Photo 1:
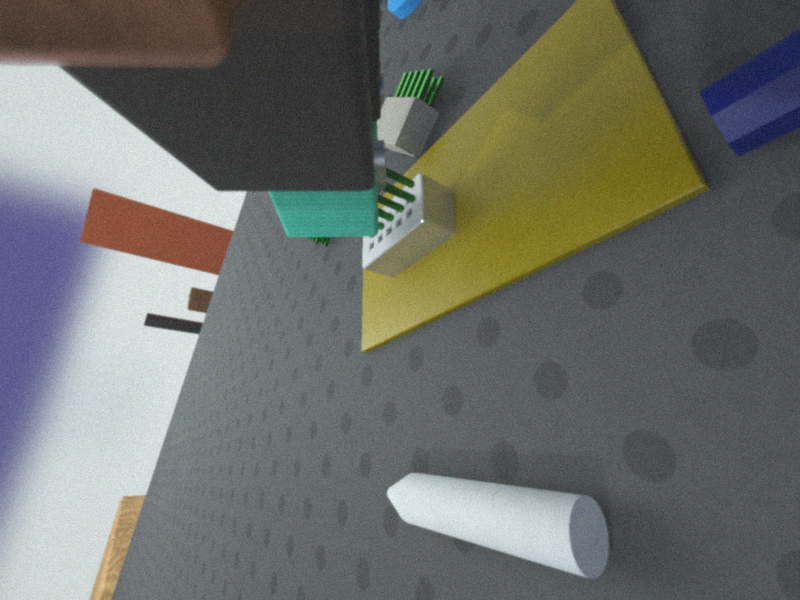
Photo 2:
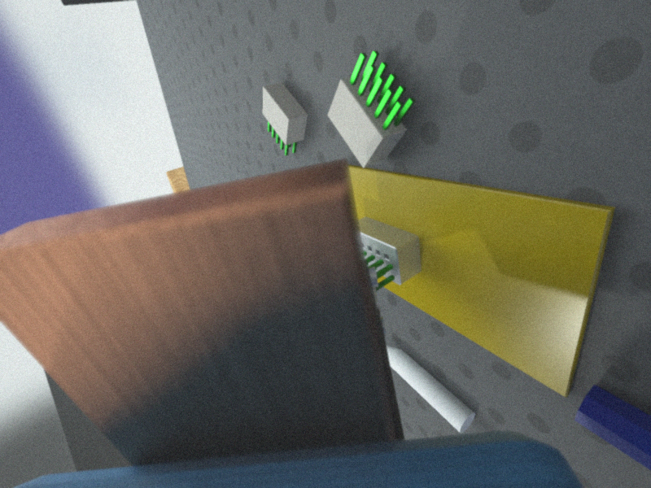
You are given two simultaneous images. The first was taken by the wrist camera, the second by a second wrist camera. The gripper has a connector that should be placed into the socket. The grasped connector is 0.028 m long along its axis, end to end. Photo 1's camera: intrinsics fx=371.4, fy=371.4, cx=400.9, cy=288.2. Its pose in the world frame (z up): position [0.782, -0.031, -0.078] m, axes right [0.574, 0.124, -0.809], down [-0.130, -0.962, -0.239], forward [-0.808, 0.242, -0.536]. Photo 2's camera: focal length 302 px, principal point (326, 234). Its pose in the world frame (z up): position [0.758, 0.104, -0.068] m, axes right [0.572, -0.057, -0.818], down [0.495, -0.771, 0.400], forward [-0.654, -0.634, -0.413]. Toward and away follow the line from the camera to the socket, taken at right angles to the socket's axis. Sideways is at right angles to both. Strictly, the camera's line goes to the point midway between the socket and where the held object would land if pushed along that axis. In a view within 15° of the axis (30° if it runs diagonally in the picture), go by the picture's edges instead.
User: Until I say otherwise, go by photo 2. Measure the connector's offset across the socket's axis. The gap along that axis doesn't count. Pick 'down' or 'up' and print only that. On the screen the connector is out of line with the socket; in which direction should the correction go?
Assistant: up
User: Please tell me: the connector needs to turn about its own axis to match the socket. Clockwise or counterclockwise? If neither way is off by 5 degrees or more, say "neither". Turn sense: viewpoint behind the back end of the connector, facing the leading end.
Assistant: neither
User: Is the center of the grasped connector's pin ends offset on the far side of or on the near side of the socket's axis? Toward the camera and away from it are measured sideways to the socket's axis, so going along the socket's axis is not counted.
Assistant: near side
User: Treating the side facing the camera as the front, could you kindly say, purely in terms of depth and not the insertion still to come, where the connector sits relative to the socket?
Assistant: In front of it
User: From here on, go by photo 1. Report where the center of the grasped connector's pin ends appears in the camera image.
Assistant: (392, 211)
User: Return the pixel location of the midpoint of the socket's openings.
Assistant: (389, 223)
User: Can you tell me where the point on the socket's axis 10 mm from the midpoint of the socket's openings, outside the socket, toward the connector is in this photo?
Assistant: (361, 212)
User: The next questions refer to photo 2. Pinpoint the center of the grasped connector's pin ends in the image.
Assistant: (374, 262)
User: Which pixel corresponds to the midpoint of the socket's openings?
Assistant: (370, 253)
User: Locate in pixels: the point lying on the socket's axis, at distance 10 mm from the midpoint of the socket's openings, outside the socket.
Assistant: (351, 264)
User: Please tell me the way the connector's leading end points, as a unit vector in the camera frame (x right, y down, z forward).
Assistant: [0.82, -0.40, 0.41]
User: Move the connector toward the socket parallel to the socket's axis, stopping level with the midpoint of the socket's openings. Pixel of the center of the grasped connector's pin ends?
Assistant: (379, 259)
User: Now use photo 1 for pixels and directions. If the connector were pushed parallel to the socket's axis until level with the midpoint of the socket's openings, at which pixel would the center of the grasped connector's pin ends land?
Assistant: (400, 214)
